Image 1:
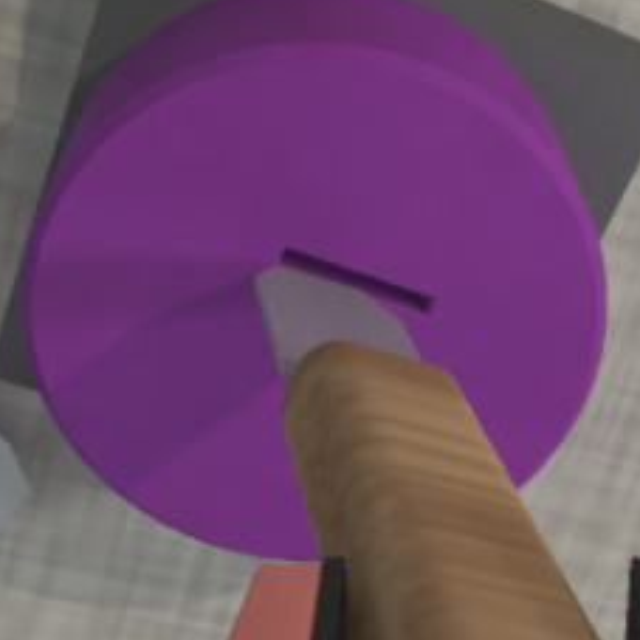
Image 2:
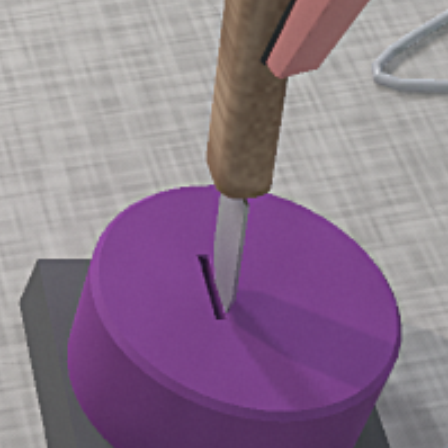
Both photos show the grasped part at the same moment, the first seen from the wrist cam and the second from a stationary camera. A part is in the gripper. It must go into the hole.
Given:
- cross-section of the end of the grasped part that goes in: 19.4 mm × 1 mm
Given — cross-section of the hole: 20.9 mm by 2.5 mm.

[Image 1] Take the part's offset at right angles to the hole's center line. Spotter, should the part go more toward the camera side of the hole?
No
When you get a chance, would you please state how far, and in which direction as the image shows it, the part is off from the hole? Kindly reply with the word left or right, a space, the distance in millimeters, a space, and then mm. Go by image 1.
left 5 mm
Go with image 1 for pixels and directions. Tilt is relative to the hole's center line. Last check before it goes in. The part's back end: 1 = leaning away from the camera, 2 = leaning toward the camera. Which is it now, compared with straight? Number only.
2
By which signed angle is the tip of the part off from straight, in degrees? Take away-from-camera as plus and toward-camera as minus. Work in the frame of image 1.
+4°
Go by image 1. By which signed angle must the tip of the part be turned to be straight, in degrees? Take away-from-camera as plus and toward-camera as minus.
-4°
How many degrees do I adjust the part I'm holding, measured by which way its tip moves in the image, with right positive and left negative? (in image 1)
9°
